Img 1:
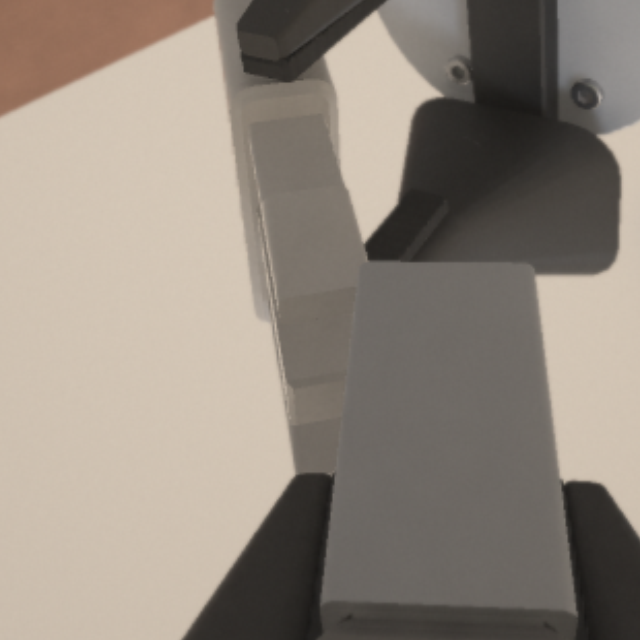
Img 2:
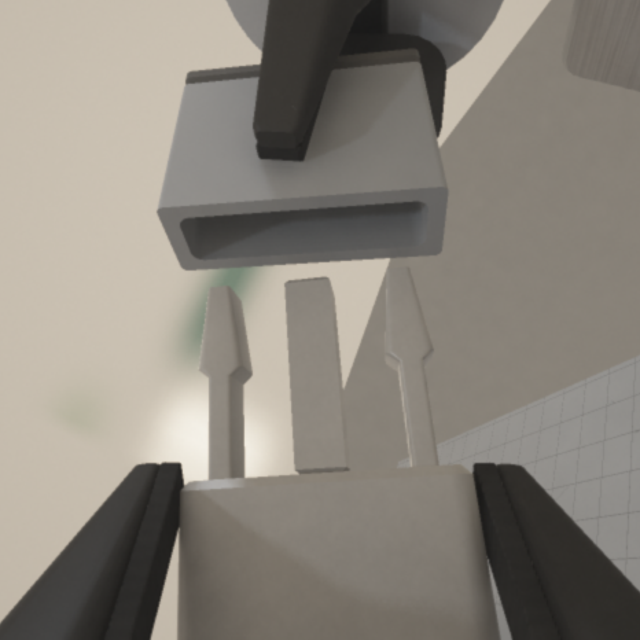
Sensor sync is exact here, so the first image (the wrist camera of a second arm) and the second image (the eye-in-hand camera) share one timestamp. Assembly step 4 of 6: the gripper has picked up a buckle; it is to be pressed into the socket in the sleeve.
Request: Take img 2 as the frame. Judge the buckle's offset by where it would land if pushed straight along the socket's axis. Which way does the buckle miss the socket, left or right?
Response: right
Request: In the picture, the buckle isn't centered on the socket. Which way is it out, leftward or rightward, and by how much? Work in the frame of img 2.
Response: Rightward, 0.8 mm
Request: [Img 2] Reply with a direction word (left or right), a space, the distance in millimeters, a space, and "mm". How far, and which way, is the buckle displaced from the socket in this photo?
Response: right 0.8 mm
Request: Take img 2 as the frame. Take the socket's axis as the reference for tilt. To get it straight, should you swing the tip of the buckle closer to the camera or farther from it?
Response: farther
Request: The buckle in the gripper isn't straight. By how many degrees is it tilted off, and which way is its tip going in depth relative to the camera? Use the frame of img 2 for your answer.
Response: 16°, tip toward the camera
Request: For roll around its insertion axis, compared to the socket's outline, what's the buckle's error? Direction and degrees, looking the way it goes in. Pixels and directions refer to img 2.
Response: Counterclockwise 2°
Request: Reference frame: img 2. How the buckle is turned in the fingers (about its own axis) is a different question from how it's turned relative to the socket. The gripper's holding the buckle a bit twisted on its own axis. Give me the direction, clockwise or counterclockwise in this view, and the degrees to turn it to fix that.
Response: Clockwise, 6°
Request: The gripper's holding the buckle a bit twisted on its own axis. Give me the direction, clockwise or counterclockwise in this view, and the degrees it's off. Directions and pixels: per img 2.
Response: Counterclockwise, 6°
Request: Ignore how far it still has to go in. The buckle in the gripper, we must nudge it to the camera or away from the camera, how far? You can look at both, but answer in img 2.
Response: To the camera, 9.4 mm.
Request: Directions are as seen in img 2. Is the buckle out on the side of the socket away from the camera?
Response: Yes
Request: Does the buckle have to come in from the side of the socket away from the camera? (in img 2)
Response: Yes
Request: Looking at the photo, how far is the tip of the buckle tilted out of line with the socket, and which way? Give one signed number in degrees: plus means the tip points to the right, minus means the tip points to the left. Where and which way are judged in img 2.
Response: -4°
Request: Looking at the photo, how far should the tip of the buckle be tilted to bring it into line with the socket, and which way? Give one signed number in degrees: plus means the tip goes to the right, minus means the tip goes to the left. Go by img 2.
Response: 4°
